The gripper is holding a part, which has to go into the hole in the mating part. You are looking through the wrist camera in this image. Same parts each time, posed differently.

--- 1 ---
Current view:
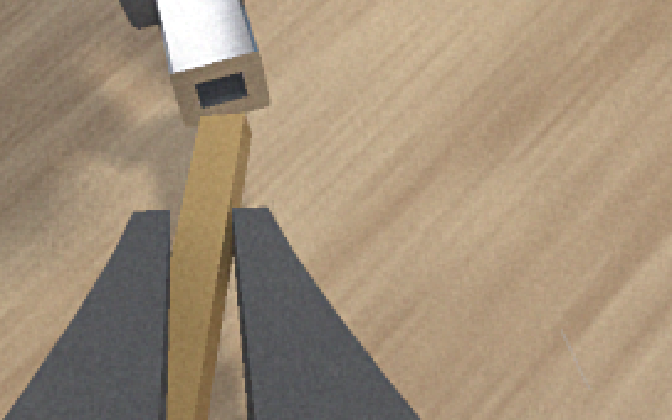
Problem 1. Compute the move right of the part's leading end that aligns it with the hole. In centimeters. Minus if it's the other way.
0.08
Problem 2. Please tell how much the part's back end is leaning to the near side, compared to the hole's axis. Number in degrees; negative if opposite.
0
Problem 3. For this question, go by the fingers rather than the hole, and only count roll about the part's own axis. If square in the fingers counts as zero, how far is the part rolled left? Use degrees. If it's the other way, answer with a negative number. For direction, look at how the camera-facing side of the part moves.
15
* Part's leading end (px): (226, 125)
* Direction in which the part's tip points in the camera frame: [0.13, -0.71, 0.69]

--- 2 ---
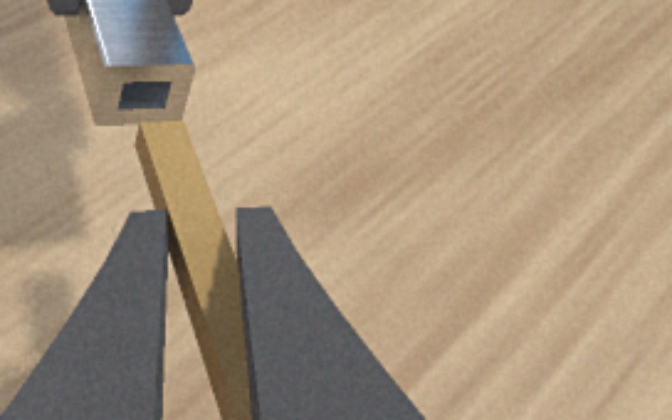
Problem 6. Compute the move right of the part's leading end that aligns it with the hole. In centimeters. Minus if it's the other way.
-0.02
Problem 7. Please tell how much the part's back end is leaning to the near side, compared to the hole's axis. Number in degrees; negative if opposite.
0
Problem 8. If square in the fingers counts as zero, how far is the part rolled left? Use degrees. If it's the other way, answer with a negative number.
-14
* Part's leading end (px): (159, 133)
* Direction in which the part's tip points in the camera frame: [-0.29, -0.65, 0.70]

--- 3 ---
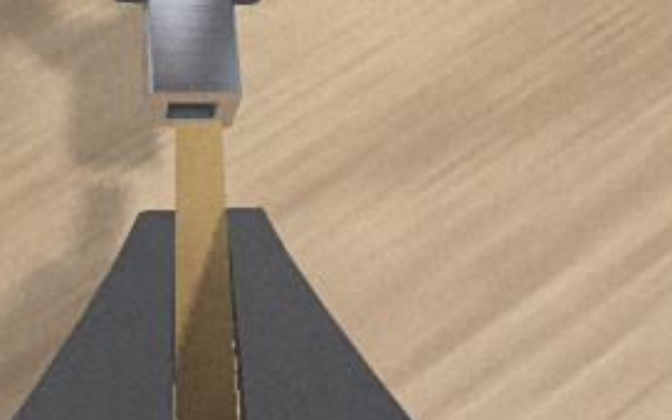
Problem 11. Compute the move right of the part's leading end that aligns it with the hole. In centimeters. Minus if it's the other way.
-0.11
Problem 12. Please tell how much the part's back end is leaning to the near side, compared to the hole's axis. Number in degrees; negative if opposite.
22
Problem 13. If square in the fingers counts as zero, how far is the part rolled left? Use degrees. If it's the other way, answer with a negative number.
0
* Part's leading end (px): (198, 133)
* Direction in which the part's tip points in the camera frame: [-0.05, -0.65, 0.76]

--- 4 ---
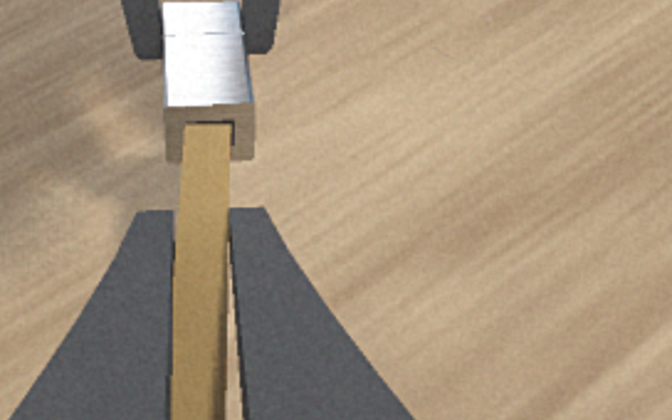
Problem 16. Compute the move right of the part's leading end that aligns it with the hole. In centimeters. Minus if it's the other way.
0.04
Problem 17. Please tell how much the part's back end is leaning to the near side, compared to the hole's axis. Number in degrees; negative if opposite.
1
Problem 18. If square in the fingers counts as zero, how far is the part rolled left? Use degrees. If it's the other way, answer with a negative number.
0
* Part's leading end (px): (208, 137)
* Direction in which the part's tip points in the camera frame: [0.00, -0.62, 0.79]

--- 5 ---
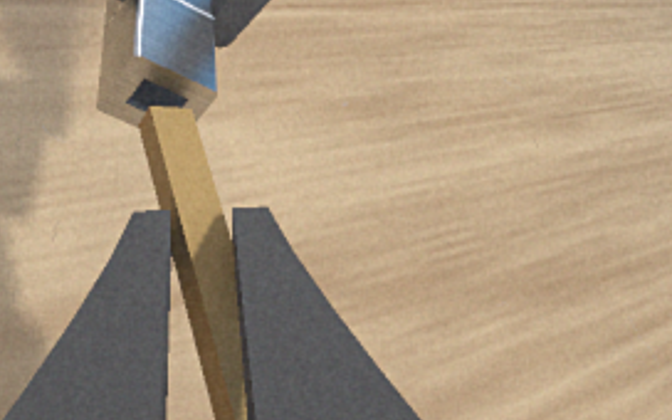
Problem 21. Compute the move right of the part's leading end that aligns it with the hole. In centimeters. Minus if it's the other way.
-0.14
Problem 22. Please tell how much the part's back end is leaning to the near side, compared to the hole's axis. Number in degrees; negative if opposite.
-13
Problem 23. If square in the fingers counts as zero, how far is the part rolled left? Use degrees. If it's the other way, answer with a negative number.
-25
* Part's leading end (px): (164, 117)
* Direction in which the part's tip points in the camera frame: [-0.27, -0.78, 0.57]

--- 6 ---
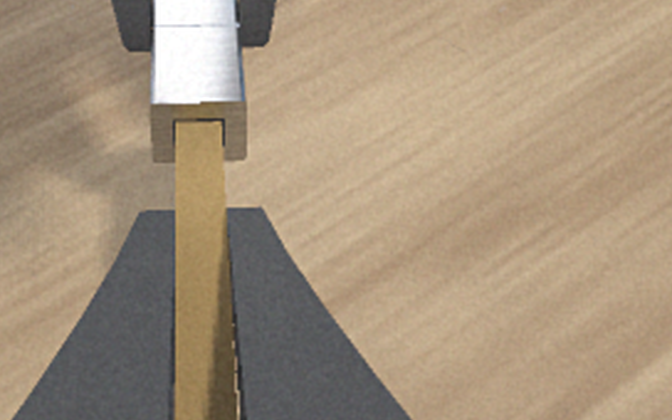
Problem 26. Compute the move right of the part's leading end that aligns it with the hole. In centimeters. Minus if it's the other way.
0.00
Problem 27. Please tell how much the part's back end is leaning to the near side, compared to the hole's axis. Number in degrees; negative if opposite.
0
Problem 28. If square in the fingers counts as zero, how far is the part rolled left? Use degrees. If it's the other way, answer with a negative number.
0
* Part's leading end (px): (198, 133)
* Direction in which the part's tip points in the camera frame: [-0.05, -0.65, 0.76]

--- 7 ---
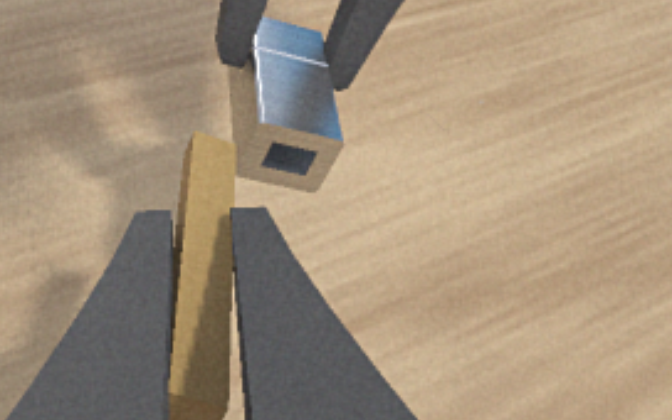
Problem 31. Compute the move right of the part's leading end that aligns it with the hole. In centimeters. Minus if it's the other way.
1.42
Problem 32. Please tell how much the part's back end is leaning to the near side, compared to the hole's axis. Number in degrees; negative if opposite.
9
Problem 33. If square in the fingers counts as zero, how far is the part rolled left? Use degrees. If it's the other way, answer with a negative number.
-21
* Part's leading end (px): (209, 149)
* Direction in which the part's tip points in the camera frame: [0.01, -0.52, 0.86]

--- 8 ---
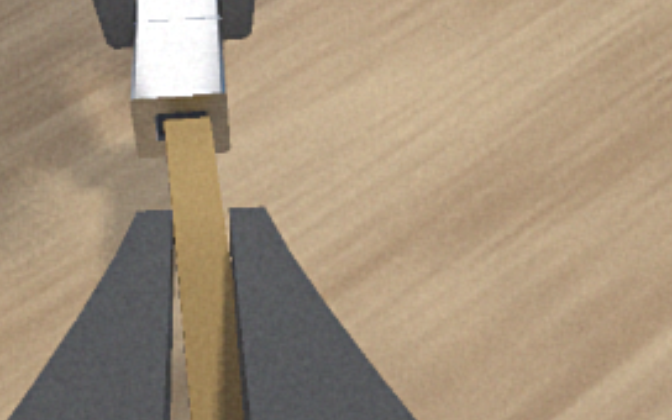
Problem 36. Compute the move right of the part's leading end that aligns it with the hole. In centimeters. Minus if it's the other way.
-0.11
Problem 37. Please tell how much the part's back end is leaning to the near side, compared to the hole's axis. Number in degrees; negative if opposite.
-2
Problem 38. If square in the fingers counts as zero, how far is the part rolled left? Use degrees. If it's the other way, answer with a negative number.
0
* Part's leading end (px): (187, 130)
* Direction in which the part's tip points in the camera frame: [-0.12, -0.68, 0.73]
